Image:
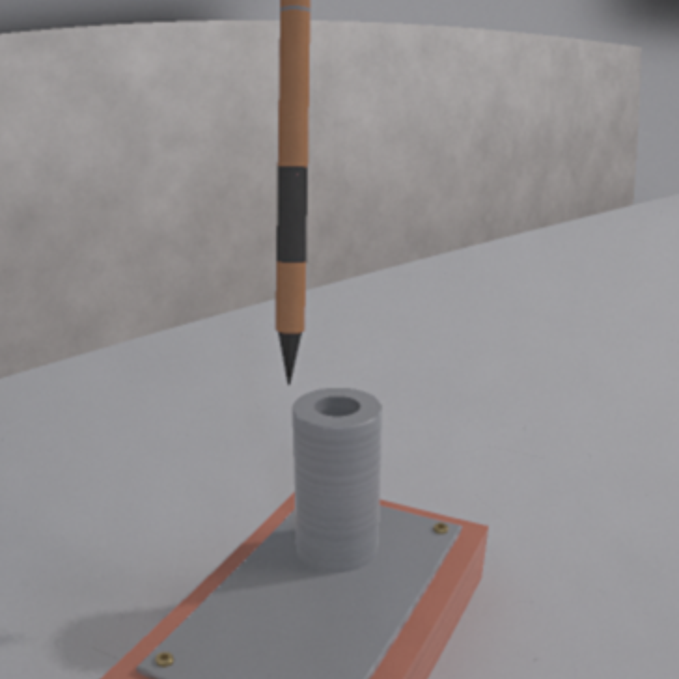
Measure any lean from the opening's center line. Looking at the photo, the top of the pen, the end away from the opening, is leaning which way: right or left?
right

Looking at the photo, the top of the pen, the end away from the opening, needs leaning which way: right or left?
left

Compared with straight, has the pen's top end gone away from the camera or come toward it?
Away

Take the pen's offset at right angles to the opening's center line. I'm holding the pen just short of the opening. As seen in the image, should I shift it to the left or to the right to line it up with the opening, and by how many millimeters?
To the right, 13.1 mm
